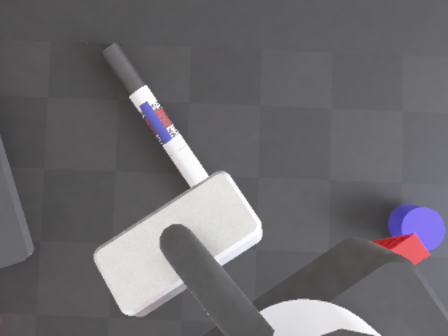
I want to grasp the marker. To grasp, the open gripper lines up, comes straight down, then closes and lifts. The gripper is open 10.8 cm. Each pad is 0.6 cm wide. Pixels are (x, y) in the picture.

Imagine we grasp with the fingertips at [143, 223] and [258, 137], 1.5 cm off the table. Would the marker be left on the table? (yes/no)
yes
